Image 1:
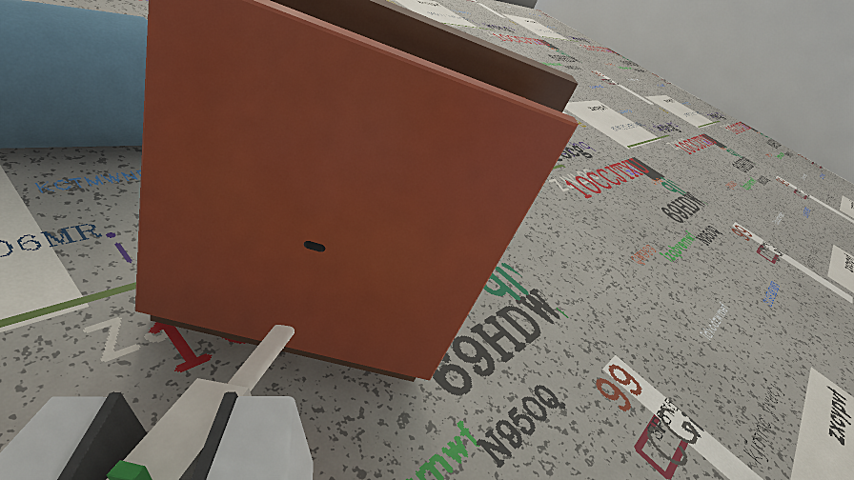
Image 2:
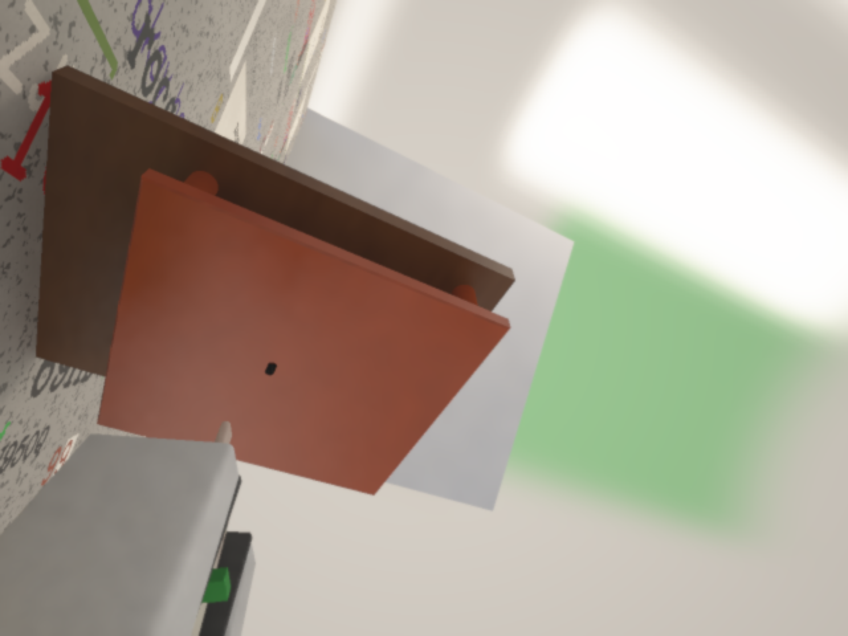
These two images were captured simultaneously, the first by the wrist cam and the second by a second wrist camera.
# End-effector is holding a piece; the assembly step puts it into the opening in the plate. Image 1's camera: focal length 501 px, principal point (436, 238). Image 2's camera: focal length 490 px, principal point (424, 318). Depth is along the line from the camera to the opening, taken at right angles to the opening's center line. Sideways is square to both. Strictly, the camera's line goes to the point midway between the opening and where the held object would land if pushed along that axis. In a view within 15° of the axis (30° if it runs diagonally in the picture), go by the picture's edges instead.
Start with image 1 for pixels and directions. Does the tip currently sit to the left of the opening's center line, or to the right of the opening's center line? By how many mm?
Left, 1 mm
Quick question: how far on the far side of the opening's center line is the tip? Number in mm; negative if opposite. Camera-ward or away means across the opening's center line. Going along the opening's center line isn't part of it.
+4
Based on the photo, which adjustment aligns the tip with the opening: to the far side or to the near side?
Near side
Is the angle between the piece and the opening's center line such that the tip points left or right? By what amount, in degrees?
Right, 16.1°
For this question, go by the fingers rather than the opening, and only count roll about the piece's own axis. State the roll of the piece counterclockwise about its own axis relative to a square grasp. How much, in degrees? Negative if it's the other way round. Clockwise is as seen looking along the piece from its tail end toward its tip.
+2.2
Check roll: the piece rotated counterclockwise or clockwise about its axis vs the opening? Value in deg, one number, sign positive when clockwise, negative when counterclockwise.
-24.0
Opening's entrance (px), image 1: (314, 246)
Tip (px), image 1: (284, 328)
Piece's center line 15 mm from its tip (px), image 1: (226, 403)
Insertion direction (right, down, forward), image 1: [-0.01, -0.59, 0.81]
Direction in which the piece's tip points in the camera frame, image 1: [0.25, -0.49, 0.83]
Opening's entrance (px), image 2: (270, 368)
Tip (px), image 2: (226, 429)
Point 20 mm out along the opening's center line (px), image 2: (244, 456)
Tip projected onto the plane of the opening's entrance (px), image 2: (251, 360)
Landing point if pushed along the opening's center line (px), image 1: (306, 262)
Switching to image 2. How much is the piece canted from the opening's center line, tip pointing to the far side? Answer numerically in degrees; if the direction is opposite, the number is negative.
+16.1
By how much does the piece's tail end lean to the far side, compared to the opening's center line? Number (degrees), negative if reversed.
-16.1
